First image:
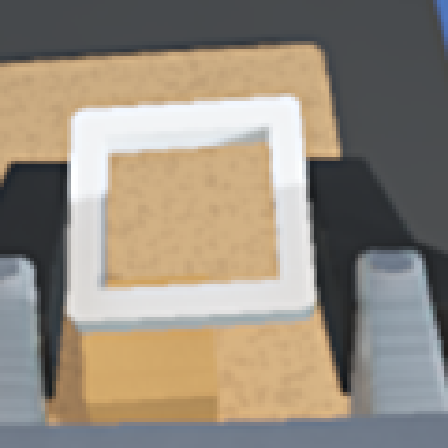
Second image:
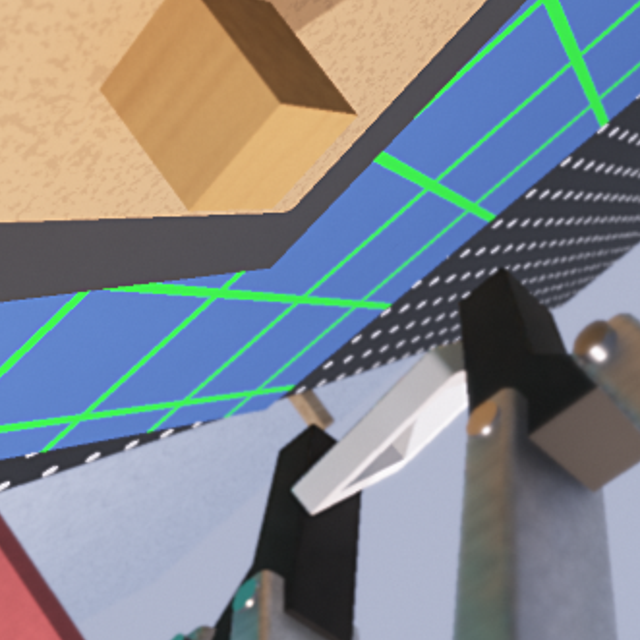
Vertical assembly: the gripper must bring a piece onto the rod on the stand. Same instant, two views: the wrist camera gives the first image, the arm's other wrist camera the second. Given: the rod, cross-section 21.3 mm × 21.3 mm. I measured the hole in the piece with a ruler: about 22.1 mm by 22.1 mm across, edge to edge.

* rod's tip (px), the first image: (147, 337)
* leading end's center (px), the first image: (190, 220)
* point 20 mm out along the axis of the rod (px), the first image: (141, 287)
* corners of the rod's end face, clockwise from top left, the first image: (80, 282), (207, 273), (218, 394), (85, 403)
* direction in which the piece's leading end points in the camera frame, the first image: [0.06, 0.49, 0.87]
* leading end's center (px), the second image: (403, 404)
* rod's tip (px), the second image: (276, 161)
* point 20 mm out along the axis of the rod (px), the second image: (356, 267)
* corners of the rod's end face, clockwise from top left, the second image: (280, 104), (358, 115), (272, 208), (188, 211)
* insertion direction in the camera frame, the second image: [-0.59, -0.80, 0.12]
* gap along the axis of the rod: 39.7 mm
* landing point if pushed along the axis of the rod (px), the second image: (247, 195)
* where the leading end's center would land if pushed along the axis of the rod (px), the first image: (193, 333)
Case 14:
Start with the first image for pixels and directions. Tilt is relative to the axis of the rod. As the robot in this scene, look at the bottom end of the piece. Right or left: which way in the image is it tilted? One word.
right
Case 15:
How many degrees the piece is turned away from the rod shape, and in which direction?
3° clockwise
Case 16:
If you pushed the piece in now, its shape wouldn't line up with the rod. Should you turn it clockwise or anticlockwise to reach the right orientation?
Turn it anticlockwise.
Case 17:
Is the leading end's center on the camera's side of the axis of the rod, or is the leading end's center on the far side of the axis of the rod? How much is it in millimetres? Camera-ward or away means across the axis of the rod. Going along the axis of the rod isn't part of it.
0.2 mm to the far side
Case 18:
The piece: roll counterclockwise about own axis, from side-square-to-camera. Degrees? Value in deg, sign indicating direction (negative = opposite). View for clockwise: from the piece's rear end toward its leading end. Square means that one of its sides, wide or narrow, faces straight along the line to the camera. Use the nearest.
-8
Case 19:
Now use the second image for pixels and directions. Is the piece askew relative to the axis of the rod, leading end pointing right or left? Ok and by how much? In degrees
4° left
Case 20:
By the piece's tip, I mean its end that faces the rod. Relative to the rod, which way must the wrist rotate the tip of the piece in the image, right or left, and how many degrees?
Right, 4 degrees
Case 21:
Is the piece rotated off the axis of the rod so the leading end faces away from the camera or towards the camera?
away
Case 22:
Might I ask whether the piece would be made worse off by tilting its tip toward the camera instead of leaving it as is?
No
